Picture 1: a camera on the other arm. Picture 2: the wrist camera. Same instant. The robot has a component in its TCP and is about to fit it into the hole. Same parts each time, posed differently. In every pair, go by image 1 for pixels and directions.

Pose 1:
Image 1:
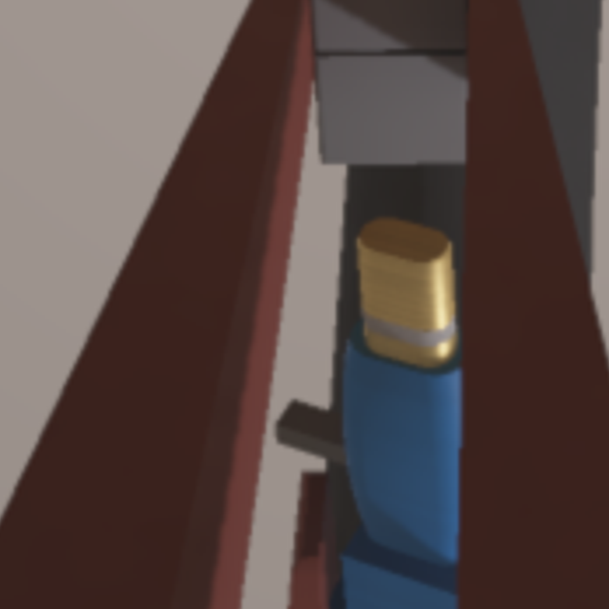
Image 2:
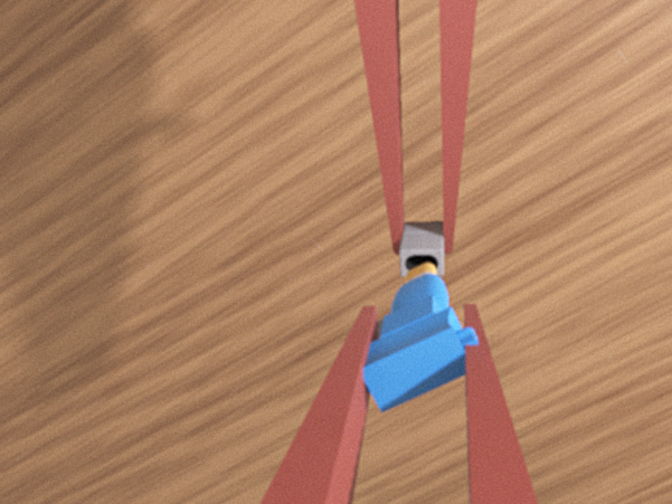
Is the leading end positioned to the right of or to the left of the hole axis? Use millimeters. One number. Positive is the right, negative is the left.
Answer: 0

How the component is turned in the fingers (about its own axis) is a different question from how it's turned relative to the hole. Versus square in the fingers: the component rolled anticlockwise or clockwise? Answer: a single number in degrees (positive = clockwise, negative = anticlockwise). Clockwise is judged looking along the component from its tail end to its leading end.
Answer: -24

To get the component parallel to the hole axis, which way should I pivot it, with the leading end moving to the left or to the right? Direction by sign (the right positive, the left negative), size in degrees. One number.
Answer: 1

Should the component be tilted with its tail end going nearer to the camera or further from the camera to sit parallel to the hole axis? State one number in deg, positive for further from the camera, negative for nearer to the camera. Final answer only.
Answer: 8

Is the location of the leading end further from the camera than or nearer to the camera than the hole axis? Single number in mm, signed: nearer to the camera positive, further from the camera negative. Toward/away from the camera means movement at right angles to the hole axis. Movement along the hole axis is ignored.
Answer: 3

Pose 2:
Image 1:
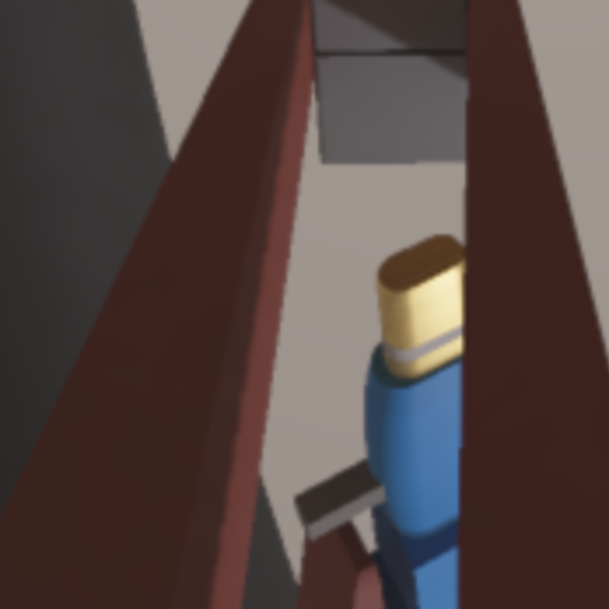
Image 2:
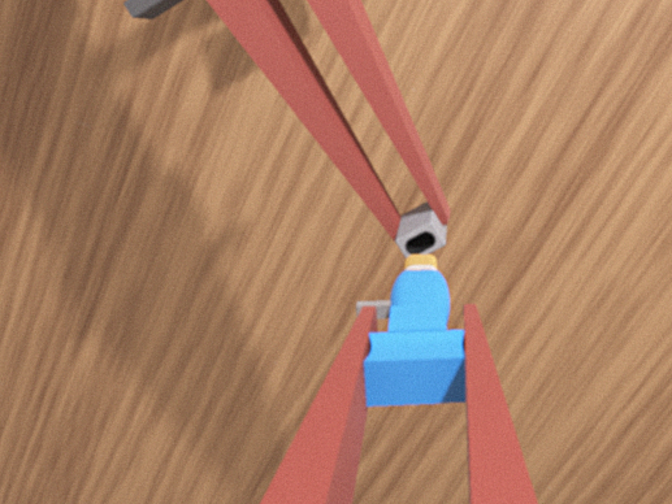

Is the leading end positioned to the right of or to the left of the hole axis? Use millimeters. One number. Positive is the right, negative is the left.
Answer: 2

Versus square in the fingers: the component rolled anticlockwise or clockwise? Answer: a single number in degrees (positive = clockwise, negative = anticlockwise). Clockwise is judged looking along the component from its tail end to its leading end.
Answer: 0

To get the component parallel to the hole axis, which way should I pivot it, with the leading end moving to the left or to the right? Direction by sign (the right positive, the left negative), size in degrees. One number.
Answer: 3

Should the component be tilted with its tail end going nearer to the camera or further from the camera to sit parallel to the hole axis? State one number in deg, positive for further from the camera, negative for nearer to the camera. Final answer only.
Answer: -1

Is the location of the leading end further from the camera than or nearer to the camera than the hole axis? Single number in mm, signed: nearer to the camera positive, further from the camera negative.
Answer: 1

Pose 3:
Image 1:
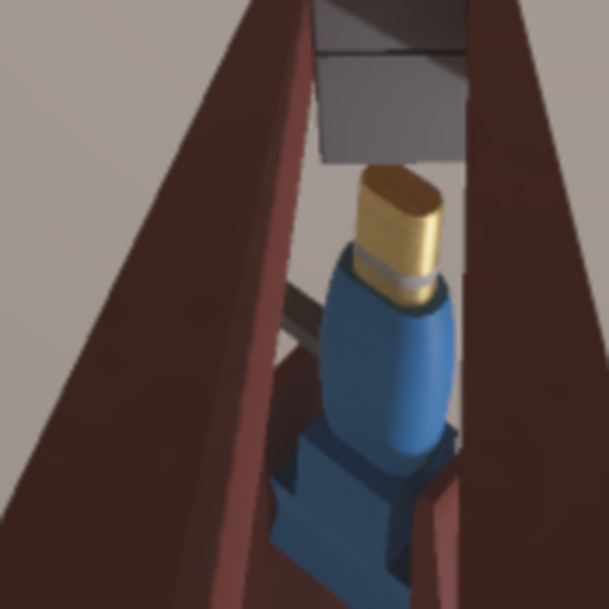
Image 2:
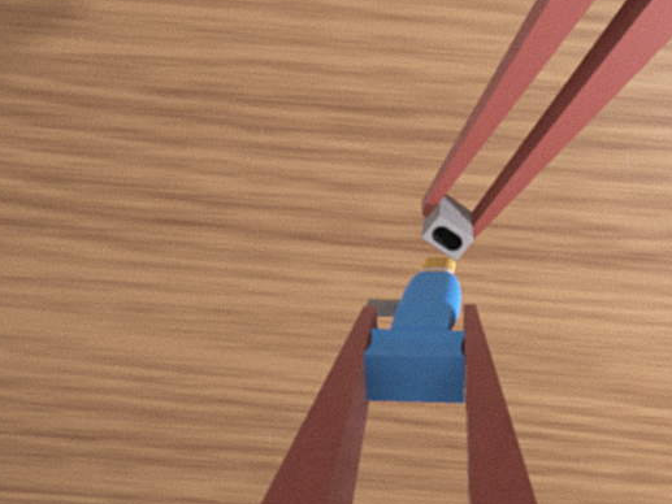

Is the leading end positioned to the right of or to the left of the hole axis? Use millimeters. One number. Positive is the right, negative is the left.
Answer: 0

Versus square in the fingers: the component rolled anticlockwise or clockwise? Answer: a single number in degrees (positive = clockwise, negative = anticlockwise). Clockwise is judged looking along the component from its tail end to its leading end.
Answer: 0

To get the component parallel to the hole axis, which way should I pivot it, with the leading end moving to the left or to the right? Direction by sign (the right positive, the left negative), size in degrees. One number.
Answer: -5

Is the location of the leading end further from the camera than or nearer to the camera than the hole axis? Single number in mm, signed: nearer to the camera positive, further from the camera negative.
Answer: -4

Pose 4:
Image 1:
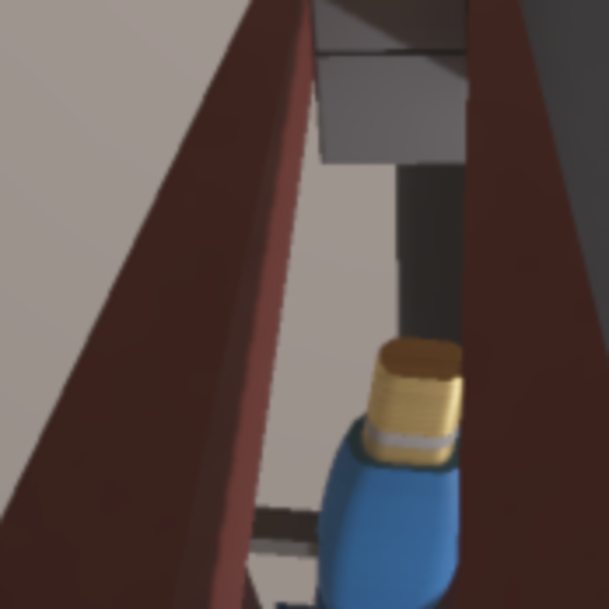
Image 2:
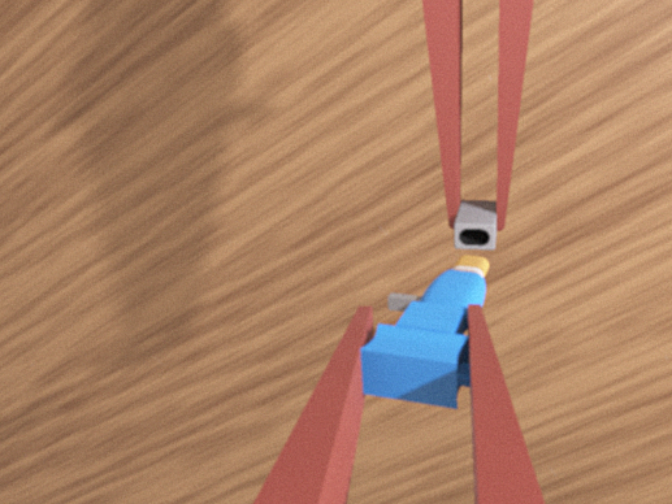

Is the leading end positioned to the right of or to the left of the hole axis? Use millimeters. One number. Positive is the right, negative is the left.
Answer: 2

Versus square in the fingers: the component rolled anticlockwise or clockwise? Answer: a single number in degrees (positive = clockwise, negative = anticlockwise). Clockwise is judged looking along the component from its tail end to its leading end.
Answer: 0

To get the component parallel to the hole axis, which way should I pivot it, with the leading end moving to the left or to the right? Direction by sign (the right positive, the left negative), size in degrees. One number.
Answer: -9

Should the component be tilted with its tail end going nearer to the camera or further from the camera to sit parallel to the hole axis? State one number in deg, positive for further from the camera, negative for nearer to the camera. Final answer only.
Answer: 1

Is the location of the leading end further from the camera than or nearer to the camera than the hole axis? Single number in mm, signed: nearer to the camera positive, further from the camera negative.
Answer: 4

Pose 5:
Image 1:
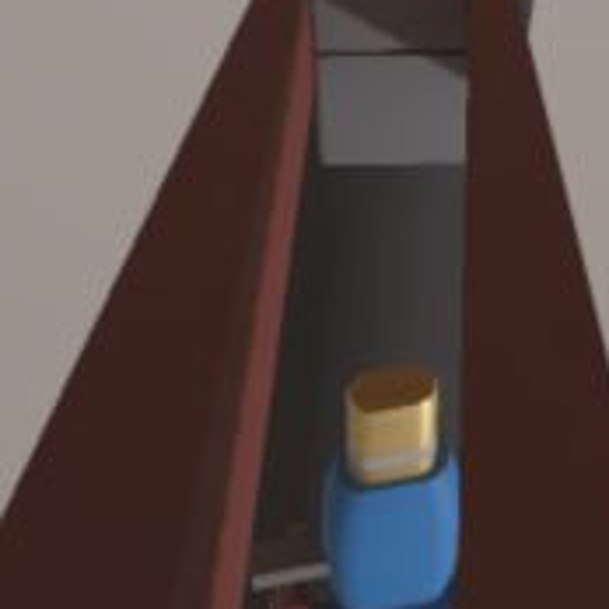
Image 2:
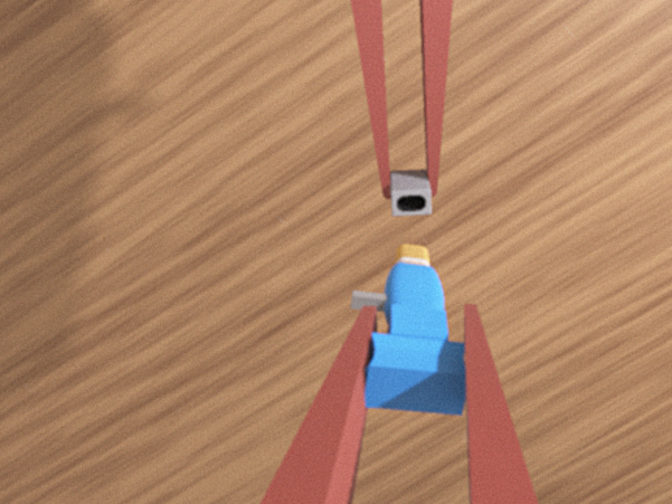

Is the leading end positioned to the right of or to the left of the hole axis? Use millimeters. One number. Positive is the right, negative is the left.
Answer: -2

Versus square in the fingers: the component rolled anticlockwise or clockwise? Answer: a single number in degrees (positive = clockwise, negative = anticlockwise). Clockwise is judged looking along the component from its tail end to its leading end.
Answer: 12

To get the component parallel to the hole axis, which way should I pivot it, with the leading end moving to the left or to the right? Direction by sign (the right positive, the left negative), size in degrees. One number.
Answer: -2

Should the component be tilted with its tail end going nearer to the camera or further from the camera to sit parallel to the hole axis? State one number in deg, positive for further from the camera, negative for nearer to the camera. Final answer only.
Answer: -4

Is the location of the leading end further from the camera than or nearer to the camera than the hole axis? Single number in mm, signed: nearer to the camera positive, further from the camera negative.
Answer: -1

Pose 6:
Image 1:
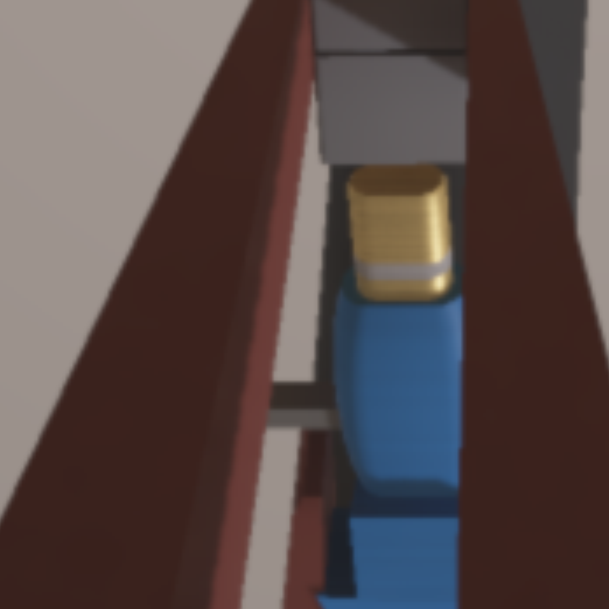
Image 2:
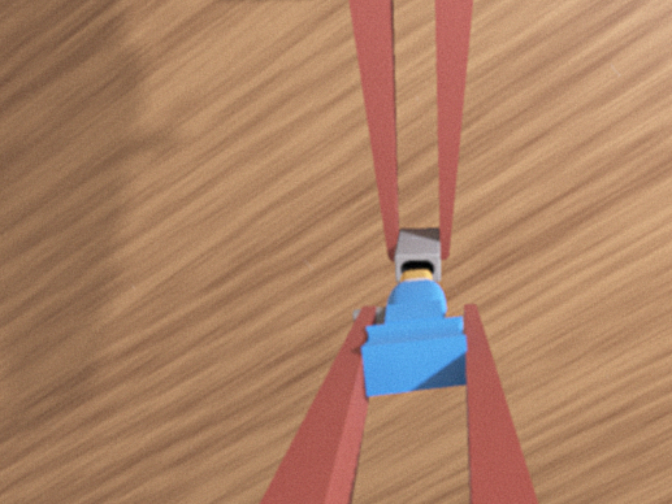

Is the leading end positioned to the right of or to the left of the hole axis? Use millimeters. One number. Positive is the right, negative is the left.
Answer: 0

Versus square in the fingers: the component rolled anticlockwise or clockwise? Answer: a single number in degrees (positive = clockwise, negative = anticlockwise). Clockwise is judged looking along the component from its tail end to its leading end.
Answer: -4

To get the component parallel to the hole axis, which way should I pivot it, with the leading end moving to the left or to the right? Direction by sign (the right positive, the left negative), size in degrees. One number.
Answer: 2

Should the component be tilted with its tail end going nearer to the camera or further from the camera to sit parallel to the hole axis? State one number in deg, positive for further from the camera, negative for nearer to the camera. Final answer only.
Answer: 8

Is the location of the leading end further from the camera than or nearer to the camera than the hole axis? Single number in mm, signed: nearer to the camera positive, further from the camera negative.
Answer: 0
